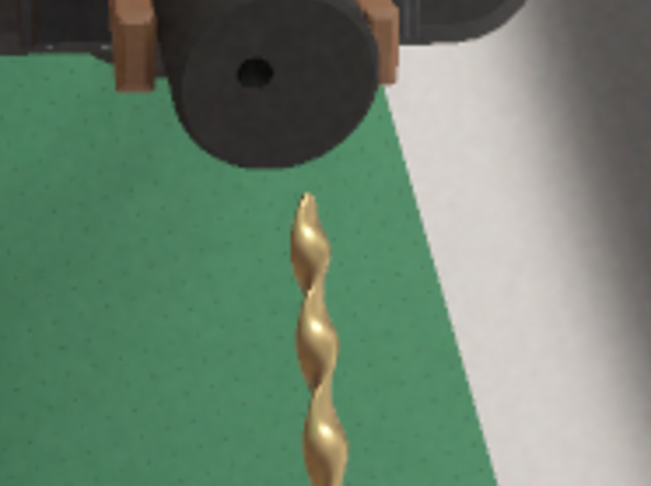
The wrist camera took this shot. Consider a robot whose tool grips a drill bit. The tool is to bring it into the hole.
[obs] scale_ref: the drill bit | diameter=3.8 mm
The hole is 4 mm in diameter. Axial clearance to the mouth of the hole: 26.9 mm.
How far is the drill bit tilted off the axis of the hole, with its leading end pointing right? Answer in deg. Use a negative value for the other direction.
13
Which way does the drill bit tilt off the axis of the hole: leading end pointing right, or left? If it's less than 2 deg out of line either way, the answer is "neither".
right
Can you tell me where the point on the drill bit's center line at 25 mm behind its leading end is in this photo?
[326, 461]
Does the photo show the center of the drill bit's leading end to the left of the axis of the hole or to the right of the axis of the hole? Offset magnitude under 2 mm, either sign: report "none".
none
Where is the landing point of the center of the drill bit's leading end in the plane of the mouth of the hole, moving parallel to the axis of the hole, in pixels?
[258, 70]
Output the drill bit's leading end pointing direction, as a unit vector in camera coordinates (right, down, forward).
[-0.09, -0.73, 0.67]
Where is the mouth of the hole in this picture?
[255, 74]
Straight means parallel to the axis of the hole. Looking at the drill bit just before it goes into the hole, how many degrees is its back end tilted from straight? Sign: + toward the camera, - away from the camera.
-20°
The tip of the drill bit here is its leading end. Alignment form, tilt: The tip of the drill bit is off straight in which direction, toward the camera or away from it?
The tip is off straight by 20° toward the camera.
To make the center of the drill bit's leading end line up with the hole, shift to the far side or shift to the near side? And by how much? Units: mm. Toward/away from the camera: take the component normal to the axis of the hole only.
far side, 0.3 mm
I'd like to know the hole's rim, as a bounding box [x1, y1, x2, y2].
[237, 58, 272, 90]
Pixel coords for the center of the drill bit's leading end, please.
[306, 204]
